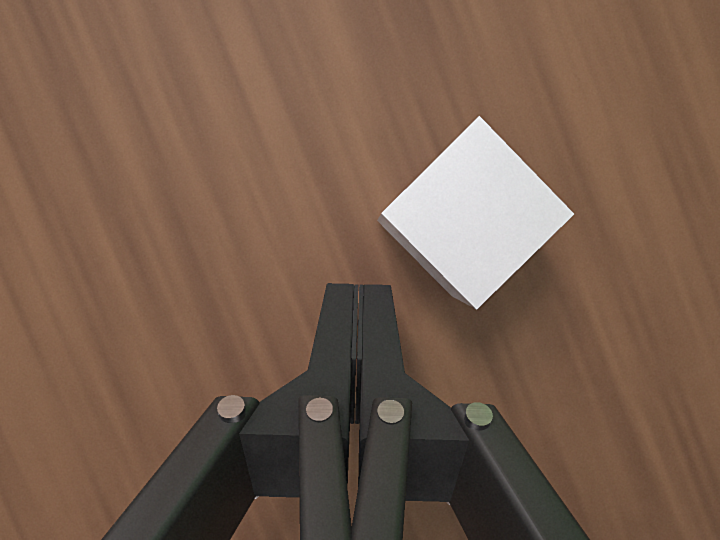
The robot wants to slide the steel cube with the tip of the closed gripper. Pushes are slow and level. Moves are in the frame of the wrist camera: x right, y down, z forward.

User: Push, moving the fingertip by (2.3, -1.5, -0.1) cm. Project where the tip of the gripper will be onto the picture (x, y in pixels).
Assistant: (454, 258)

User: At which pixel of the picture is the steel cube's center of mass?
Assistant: (463, 217)

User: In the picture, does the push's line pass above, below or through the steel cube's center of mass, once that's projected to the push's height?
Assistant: Below it

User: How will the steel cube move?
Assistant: It slides, and turns counterclockwise by about 25° (seen from above).
